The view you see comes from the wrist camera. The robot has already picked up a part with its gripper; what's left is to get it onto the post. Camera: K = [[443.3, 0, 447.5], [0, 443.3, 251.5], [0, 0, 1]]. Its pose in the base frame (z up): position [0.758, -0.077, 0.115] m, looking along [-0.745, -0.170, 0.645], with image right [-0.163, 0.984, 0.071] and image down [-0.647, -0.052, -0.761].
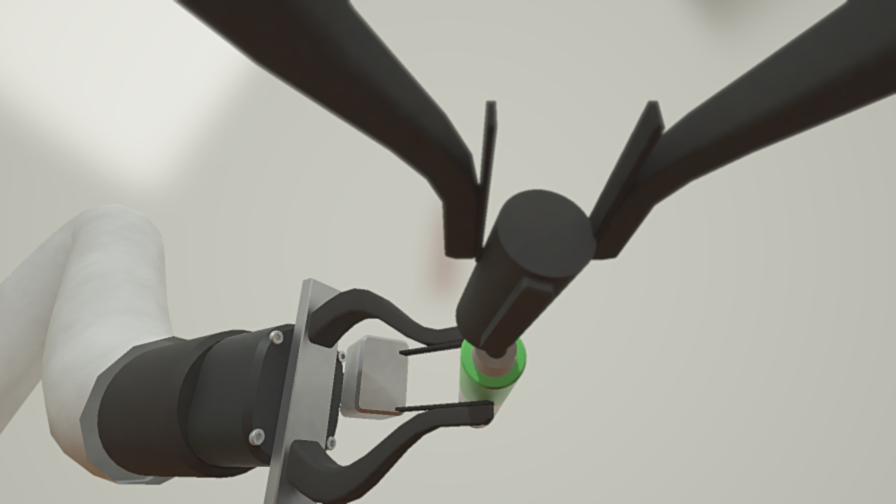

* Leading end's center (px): (489, 318)
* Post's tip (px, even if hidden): (497, 341)
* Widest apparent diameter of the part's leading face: 70 px
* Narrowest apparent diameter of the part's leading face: 62 px
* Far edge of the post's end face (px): (499, 334)
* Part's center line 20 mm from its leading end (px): (513, 281)
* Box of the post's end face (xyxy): [490, 334, 505, 348]
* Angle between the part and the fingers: 9.8°
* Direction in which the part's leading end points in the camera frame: [-0.15, 0.48, 0.86]
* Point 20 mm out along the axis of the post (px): (506, 312)
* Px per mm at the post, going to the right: 4.4
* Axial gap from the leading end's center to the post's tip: 4.2 mm
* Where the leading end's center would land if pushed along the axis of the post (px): (487, 324)
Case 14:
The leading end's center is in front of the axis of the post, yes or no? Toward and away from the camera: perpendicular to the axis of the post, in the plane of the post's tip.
No
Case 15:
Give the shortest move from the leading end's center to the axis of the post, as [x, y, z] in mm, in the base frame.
[-1.3, 2.2, -3.9]
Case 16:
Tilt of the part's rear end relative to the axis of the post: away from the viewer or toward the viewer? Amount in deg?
4.7° away
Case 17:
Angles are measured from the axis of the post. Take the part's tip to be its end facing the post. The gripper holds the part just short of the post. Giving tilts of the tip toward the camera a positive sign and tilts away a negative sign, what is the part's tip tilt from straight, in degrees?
+4.7°
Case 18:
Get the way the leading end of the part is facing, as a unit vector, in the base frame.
[-0.93, -0.32, 0.18]
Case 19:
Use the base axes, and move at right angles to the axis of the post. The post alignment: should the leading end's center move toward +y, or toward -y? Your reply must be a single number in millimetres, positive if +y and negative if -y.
2.2
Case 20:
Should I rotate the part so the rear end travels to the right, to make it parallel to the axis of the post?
No
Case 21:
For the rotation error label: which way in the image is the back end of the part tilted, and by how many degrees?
Right, 8.6°
